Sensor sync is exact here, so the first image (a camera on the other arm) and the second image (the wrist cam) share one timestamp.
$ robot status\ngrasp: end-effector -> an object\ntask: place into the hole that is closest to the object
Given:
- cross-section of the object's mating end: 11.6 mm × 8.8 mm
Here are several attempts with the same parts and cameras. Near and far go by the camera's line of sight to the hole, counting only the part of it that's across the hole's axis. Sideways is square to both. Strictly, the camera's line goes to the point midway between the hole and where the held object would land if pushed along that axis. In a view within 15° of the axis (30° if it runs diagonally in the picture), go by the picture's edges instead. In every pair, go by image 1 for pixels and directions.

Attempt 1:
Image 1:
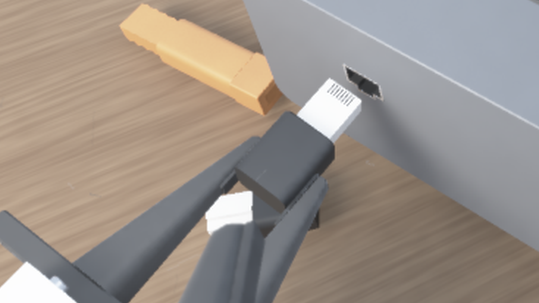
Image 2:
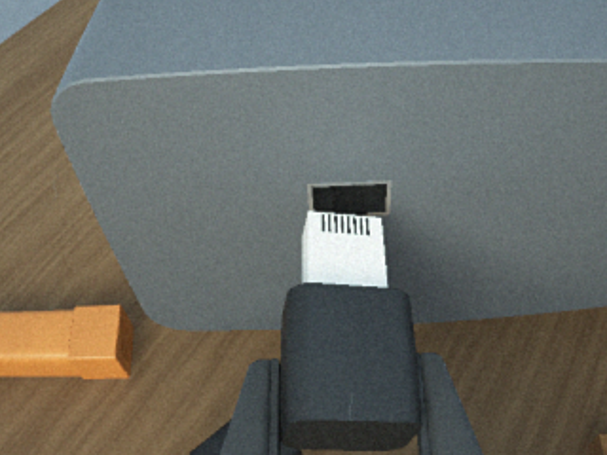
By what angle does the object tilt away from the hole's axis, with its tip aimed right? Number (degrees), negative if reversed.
0

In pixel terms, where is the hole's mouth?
[363, 82]

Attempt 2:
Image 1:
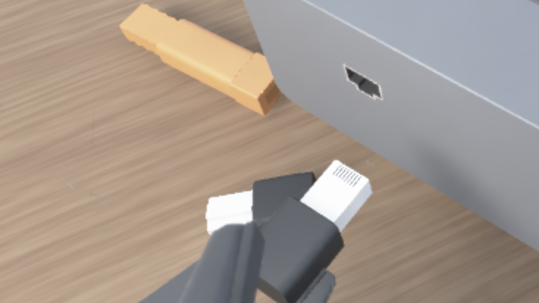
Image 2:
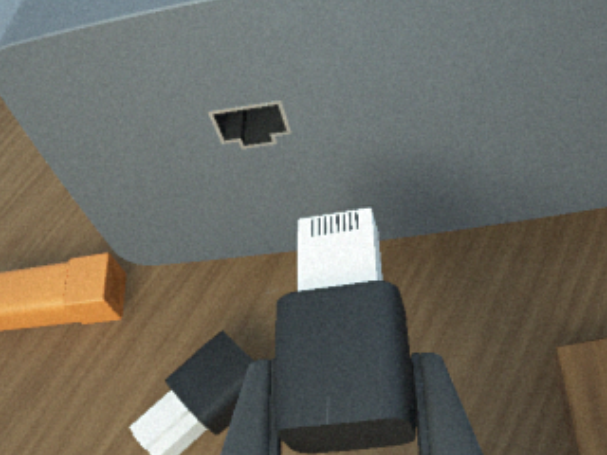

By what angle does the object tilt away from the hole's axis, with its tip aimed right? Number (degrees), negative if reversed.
1

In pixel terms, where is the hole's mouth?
[363, 82]

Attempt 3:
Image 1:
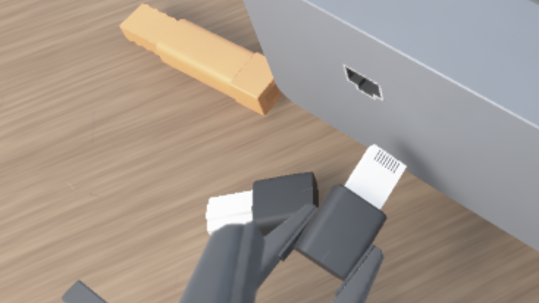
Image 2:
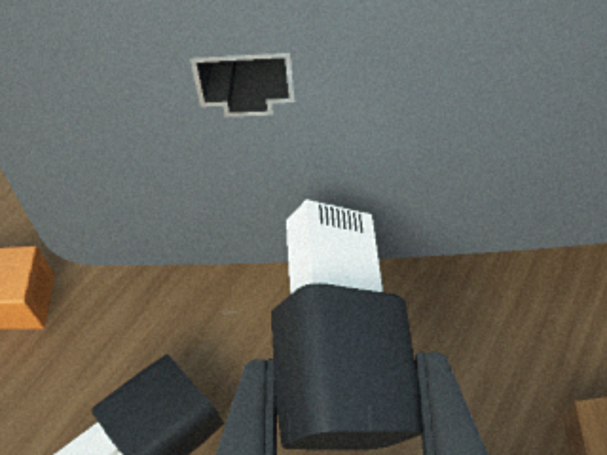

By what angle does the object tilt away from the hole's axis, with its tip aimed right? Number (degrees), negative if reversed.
-7

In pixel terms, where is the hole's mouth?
[363, 82]

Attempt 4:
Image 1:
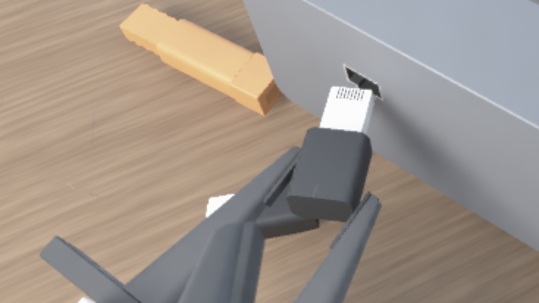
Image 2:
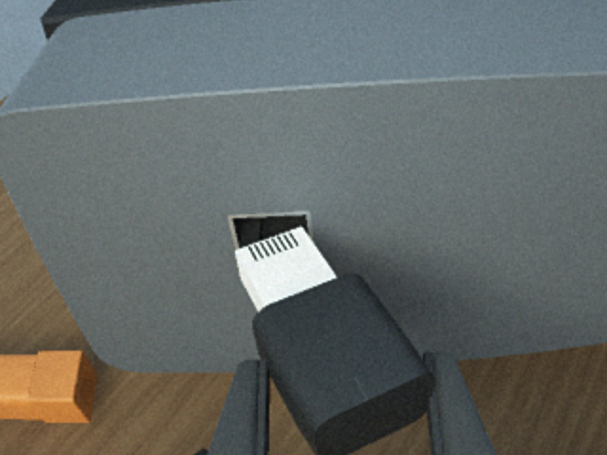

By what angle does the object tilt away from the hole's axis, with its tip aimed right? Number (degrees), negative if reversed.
-22

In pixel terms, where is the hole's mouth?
[363, 82]

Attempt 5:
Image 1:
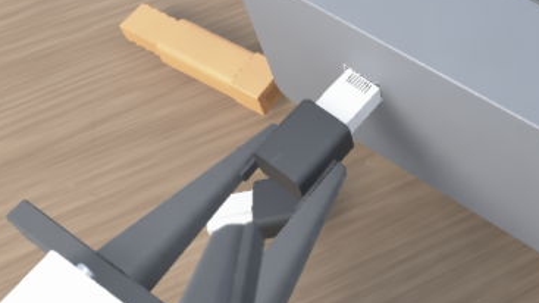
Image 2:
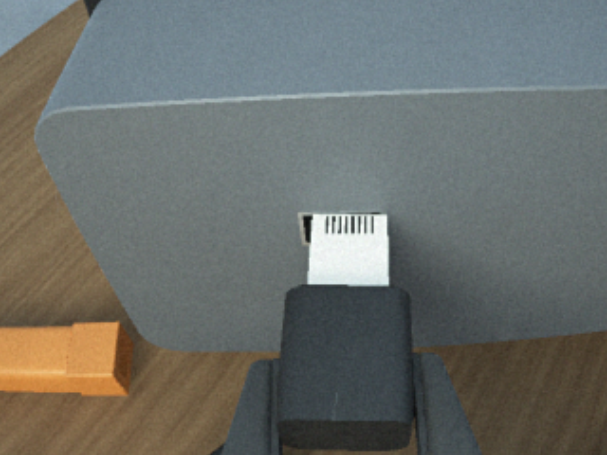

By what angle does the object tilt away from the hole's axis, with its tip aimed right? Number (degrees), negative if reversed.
2

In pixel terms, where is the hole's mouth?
[363, 82]

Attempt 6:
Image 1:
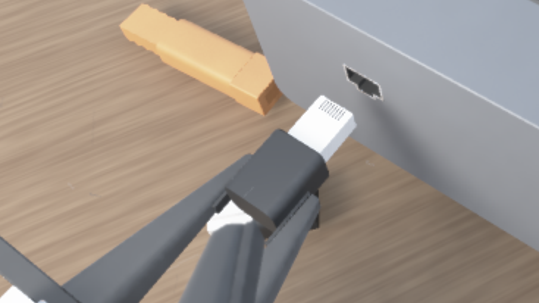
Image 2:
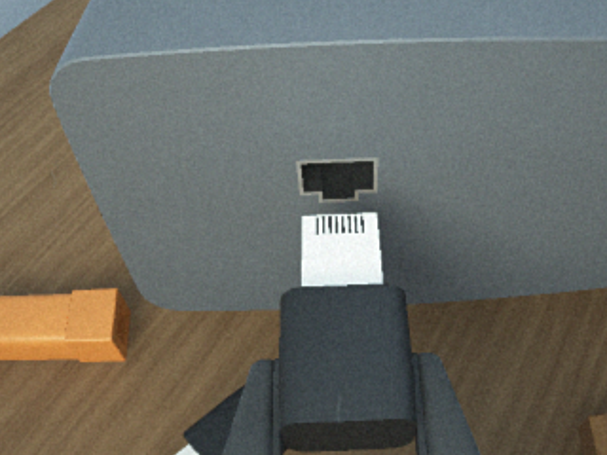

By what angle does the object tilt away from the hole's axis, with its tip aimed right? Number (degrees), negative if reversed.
0

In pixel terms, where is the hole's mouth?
[363, 82]
